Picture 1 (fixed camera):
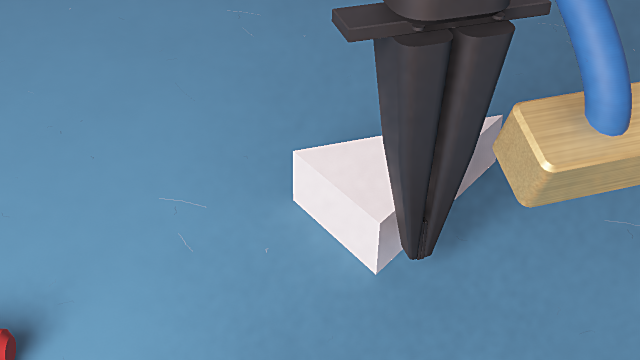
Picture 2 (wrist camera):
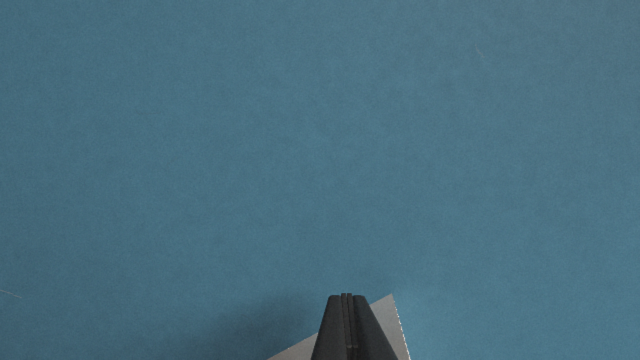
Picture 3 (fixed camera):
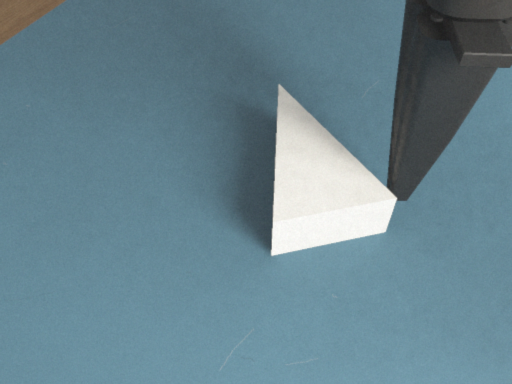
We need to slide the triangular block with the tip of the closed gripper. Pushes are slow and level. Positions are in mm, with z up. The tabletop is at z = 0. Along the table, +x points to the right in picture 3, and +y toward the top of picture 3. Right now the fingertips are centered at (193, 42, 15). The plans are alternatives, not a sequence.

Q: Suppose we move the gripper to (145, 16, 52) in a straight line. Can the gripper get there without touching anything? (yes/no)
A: no

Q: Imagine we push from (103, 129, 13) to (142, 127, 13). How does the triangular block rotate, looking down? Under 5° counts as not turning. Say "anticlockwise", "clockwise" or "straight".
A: clockwise

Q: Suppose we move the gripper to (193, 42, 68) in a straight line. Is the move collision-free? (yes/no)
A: yes

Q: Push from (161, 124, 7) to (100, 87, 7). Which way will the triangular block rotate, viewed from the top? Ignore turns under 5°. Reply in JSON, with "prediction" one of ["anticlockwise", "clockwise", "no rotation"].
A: {"prediction": "anticlockwise"}

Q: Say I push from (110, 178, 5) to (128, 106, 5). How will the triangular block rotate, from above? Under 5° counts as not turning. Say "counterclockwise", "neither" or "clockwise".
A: neither

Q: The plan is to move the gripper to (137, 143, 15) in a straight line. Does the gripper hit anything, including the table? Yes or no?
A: No

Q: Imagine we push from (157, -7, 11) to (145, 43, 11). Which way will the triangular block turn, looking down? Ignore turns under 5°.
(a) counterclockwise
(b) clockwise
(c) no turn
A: c

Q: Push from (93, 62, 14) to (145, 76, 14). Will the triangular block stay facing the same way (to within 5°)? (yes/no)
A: no

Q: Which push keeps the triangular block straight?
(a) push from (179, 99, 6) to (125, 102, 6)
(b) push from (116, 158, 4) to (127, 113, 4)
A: (b)

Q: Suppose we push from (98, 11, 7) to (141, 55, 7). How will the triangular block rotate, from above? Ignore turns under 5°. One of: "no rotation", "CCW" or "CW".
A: CCW
